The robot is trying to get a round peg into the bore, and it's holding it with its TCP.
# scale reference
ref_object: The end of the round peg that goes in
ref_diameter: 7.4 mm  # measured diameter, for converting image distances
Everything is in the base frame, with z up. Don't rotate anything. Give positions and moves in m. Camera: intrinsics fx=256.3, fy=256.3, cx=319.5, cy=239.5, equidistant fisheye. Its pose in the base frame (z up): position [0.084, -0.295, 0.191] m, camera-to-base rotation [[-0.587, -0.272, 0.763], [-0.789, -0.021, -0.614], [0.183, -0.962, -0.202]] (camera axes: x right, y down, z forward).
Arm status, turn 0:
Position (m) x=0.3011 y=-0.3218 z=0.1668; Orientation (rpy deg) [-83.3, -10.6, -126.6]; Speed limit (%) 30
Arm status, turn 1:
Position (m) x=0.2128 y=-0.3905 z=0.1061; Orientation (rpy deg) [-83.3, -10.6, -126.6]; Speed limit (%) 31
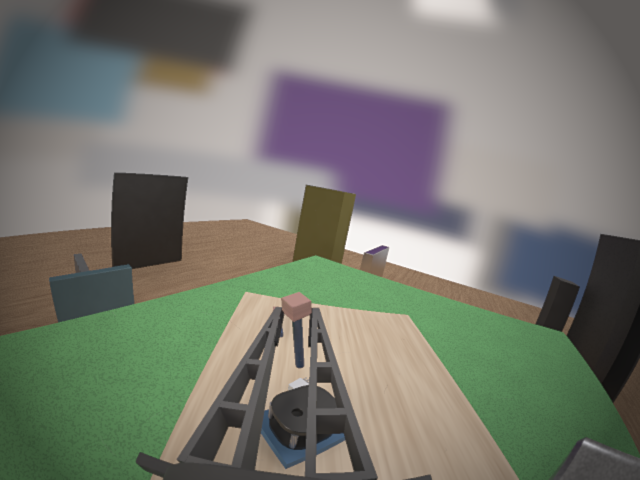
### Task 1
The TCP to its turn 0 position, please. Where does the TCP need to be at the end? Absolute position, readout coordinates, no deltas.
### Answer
x=0.3011 y=-0.3218 z=0.1668
